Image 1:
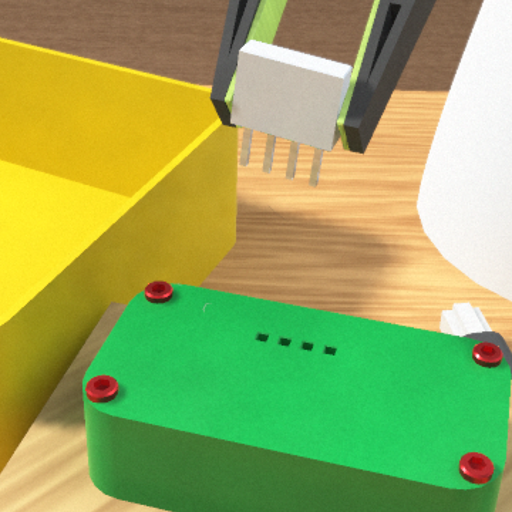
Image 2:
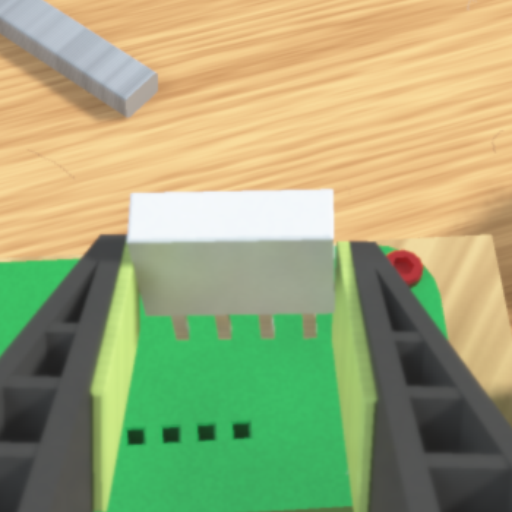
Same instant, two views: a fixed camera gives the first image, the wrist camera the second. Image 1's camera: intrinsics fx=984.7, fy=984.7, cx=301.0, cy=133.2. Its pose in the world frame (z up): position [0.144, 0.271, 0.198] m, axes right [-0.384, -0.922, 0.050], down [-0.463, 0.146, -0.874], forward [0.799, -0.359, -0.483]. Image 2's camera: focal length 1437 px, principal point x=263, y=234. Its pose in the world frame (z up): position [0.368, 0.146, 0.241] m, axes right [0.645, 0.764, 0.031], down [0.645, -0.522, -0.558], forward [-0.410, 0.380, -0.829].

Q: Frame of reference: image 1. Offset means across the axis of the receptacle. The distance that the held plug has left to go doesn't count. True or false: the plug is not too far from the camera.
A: False
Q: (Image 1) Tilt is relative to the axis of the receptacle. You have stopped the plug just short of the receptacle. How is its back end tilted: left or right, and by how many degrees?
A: Right, 5.2°
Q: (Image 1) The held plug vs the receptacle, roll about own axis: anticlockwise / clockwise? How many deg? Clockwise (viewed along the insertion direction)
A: 5.2° clockwise
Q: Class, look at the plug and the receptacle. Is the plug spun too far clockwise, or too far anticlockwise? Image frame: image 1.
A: clockwise
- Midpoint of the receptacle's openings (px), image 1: x=296, y=343
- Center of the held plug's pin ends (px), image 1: x=278, y=174
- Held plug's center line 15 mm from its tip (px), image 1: x=288, y=110
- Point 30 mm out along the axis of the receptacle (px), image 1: x=303, y=229
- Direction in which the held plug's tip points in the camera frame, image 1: [-0.14, 0.87, 0.47]
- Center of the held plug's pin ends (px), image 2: x=246, y=333
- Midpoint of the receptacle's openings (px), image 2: x=188, y=433
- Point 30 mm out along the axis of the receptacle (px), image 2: x=185, y=327
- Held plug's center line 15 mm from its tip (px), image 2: x=237, y=270
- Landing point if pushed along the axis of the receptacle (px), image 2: x=240, y=468
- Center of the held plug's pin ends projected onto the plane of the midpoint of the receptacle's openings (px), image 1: x=271, y=320
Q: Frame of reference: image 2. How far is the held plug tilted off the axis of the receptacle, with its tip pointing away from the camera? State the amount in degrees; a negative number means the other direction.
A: 2.1
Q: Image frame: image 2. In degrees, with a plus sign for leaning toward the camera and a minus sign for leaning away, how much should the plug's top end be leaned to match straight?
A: -2.1°
